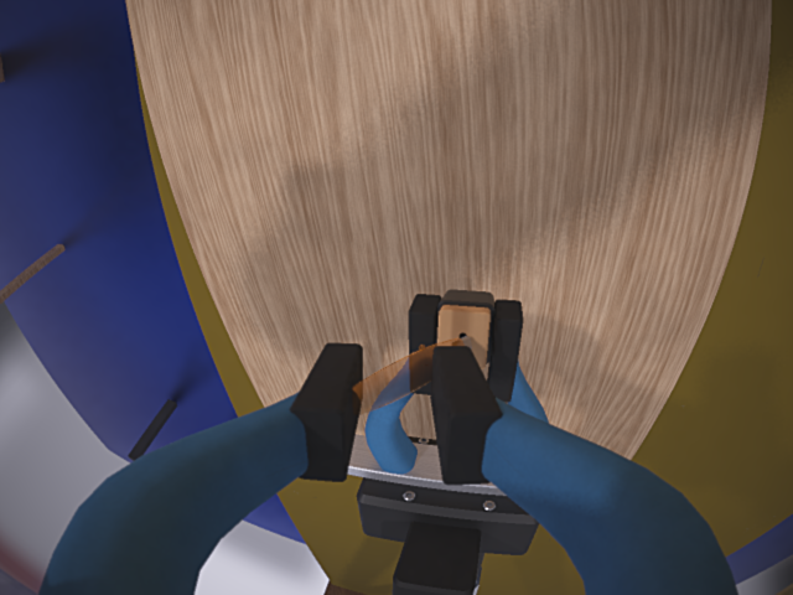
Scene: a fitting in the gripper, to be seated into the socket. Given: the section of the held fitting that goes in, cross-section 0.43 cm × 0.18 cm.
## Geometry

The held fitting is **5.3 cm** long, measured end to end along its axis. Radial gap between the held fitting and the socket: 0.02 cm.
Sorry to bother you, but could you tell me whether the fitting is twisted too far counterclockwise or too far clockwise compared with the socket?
Counterclockwise

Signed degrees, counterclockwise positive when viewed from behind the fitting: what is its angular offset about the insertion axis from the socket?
+17.9

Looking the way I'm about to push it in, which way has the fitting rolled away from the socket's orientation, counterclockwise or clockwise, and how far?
Counterclockwise, 17.9°.

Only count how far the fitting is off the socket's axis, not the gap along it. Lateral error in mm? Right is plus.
1.9 mm

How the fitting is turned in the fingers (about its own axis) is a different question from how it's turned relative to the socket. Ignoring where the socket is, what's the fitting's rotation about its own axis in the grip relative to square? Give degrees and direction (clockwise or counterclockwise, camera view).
16.9° counterclockwise

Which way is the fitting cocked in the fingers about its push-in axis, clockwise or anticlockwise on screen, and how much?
anticlockwise, 16.9°

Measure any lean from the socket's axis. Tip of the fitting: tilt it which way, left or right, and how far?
20.4° to the left

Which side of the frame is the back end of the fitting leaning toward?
Left
